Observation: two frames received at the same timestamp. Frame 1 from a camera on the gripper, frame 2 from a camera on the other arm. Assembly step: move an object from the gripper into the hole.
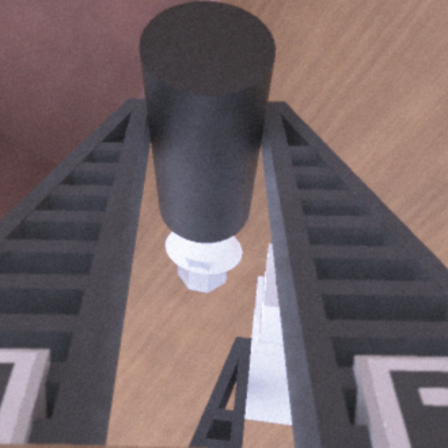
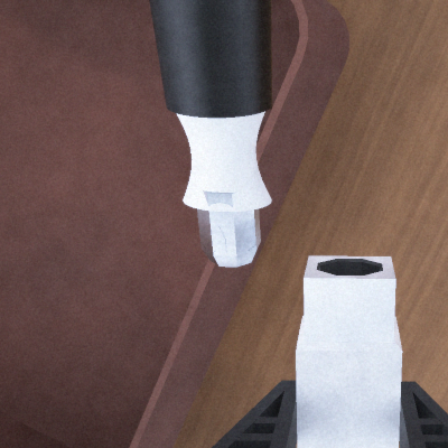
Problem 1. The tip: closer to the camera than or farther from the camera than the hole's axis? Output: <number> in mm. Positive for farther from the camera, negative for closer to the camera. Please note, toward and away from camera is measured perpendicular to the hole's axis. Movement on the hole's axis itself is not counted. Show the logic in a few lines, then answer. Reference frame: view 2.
View 2: tip at [232, 257], hole at [349, 266]
View 1: tip at [203, 274], hole at [305, 278]
Let g be the gap along the axis, d the offset away from view 2's camera, and s the offset to the right in view 2
s ≈ -21.3 mm
In view 2 it looks 1.3 mm out along the axis: 0.97 g + 0.25 d + 0.02 s = 1.3
In view 1 it looks -3.2 mm out along the axis: 0.63 g + 0.76 d + 0.14 s = -3.2
Solving: g = 2.4 mm, d = -2.2 mm
=> -2.2

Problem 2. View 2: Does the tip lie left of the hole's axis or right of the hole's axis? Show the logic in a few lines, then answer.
Tip at [232, 257], hole at [349, 266]
Gap along the axis ≈ 2.5 mm
Pushed straight in, it lands at [233, 271]
Its miss has a component of 116.8 px left
Scale that way ≈ 5.48 px/mm
Offset = 116.8 / 5.48 = 21.3 mm
=> Left

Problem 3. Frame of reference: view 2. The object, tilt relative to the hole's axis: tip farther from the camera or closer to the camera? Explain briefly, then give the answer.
If it were straight, the object would be seen about 76° from end-on
It's seen about 64° from end-on
Its rear end leans 76 - 64 = 12° closer to the camera, so its tip points farther from the camera
=> Farther
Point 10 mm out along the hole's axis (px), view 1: [310, 246]
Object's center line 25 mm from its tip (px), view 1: [204, 211]
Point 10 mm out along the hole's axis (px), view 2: [350, 213]
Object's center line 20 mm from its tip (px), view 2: [223, 147]
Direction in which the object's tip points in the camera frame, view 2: [-0.02, 0.85, 0.53]
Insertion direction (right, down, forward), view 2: [-0.02, 0.94, 0.34]
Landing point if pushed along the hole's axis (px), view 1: [202, 282]
